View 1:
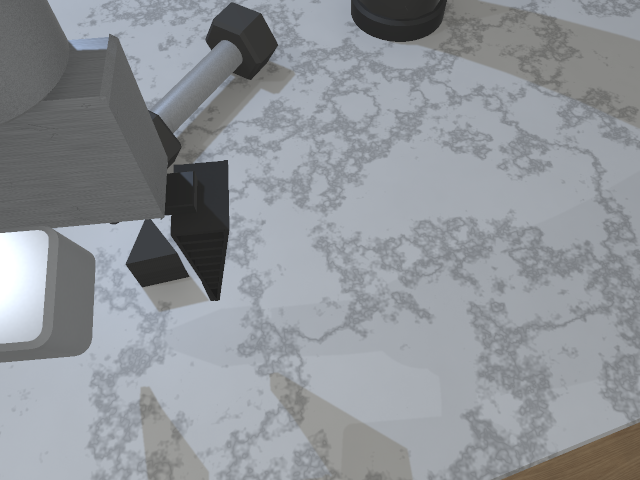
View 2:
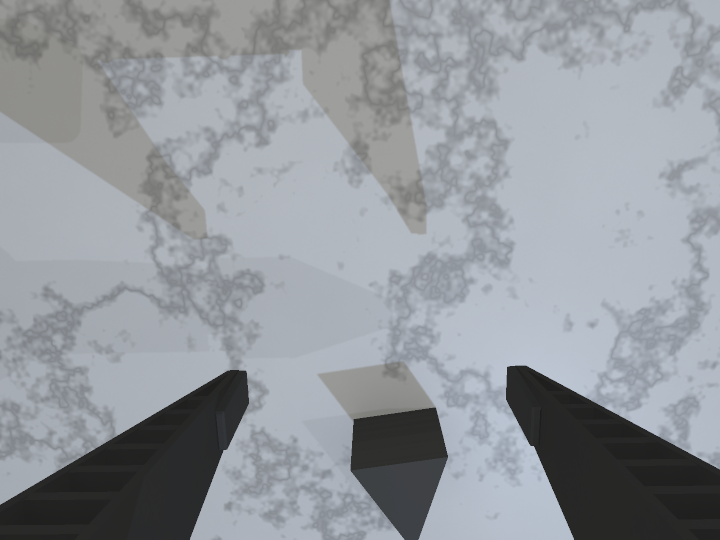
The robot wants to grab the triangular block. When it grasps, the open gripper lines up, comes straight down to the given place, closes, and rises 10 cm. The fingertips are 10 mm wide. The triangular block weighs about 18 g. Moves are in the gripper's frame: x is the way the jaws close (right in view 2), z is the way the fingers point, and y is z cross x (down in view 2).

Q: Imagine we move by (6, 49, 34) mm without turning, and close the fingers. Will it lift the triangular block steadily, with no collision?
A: Yes
